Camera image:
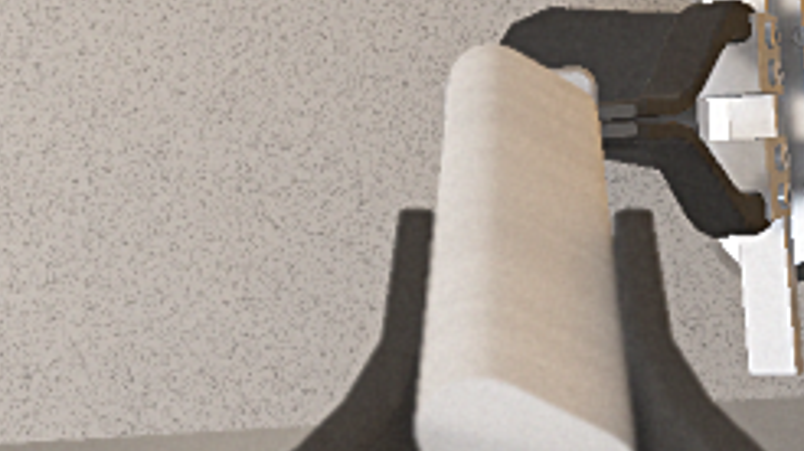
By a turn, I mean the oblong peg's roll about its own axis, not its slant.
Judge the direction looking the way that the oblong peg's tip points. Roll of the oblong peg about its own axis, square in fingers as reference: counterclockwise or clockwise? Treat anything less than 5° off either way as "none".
clockwise

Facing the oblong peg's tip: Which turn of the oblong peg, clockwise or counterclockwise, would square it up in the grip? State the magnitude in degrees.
clockwise, 31.9°

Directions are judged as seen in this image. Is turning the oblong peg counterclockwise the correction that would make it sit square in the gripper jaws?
yes

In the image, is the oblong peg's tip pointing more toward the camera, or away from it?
away
